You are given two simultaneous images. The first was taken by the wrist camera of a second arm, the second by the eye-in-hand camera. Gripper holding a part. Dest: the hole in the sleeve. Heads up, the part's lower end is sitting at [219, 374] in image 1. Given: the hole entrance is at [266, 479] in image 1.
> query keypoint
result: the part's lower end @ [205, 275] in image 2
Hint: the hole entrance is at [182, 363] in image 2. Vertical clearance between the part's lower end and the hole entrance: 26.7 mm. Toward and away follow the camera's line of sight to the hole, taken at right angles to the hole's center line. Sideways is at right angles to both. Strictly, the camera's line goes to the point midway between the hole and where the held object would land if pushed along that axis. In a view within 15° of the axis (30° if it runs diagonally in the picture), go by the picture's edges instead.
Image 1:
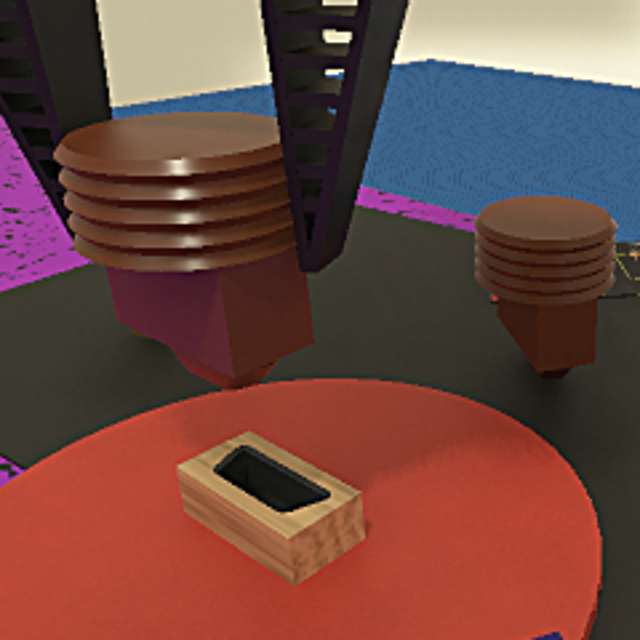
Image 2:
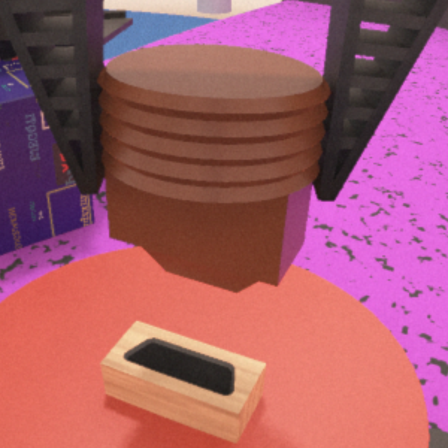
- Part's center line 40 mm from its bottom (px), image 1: [189, 185]
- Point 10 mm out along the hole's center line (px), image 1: [261, 440]
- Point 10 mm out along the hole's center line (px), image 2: [182, 335]
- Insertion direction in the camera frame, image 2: [-0.08, 0.78, 0.62]
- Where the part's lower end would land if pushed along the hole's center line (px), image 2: [204, 356]
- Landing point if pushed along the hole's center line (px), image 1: [236, 483]
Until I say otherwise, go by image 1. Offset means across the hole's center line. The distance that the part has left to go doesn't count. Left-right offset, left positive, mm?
6 mm
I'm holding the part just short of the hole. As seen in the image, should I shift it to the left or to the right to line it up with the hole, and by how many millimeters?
To the right, 6 mm
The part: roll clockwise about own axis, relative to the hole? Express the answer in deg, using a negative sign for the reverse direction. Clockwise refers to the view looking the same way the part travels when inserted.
0
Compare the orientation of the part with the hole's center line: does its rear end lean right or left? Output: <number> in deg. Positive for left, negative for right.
0
